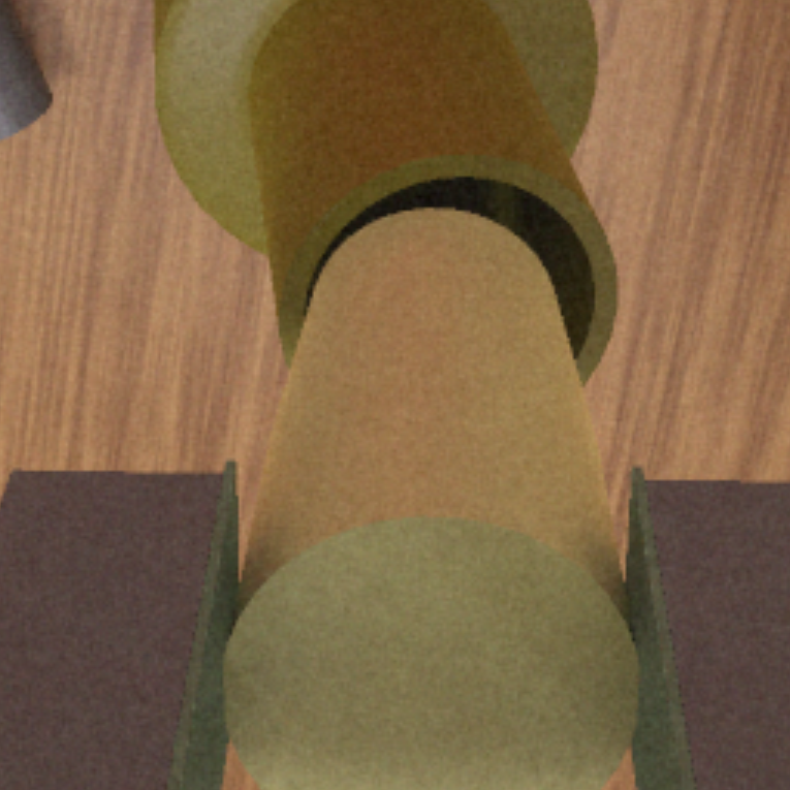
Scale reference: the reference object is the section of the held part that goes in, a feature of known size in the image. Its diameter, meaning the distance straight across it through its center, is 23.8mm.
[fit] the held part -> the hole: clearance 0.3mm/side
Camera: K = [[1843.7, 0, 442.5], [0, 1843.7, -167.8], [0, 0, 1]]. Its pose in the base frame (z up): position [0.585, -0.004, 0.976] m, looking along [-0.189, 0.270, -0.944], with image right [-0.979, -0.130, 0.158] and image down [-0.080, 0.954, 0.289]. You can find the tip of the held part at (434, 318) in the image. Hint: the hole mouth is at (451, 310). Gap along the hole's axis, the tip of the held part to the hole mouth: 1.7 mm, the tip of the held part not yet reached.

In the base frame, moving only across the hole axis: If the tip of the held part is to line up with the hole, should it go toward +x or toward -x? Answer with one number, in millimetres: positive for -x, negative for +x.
1.7
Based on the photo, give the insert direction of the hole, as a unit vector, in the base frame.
[0.00, 0.00, -1.00]
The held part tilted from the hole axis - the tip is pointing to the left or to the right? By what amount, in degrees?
right, 9 deg
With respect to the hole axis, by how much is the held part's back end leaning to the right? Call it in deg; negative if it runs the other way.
-9
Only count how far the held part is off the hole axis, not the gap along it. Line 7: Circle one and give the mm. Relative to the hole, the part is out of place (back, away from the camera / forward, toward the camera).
Forward, toward the camera, 0.9 mm
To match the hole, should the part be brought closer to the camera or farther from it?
Farther
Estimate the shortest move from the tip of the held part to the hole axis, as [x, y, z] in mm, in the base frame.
[-1.7, 0.2, 0.0]
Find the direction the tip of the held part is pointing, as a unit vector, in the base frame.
[-0.16, -0.02, -0.99]
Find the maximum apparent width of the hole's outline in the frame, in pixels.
295 px
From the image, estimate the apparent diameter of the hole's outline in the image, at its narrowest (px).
253 px
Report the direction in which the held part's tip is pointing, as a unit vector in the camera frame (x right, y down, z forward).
[0.00, -0.30, 0.96]
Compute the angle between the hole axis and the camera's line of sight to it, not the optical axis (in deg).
33 deg
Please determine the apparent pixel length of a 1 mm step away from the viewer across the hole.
10.5
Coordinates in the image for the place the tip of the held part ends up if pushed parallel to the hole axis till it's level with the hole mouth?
(430, 307)
